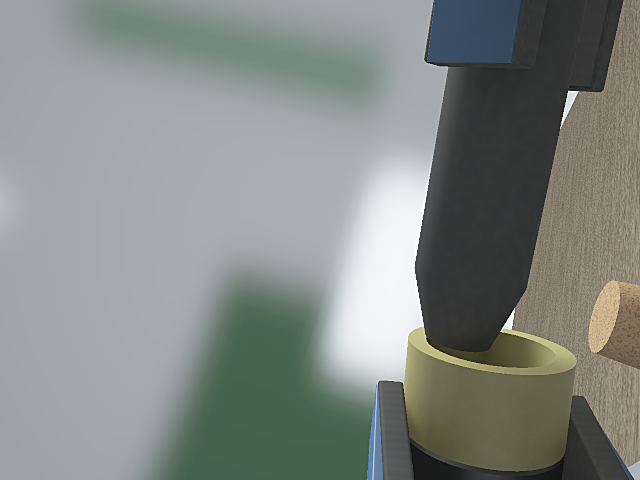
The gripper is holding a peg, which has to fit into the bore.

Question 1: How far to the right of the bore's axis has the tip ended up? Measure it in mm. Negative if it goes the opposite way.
-7.4
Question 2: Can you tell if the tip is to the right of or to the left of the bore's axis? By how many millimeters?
Left, 7.4 mm
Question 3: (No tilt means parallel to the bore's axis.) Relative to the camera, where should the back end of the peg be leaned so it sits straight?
Away from the camera
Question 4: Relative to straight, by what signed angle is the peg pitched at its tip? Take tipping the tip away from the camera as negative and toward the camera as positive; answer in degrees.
-3°
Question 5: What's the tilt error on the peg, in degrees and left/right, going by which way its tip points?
5° left
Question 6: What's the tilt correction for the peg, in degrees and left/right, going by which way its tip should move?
5° right
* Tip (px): [457, 339]
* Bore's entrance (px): [489, 345]
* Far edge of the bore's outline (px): [489, 330]
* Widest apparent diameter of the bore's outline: 132 px
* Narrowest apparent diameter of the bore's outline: 35 px
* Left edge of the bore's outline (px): [426, 336]
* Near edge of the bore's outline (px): [489, 365]
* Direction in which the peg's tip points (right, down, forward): [-0.13, 0.97, 0.19]
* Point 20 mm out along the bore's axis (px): [498, 262]
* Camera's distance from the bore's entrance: 14.6 cm
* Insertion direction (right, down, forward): [-0.07, 0.99, 0.13]
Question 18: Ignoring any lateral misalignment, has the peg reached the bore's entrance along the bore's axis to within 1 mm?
Yes
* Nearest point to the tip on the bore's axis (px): [489, 342]
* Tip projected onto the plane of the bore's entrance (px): [457, 342]
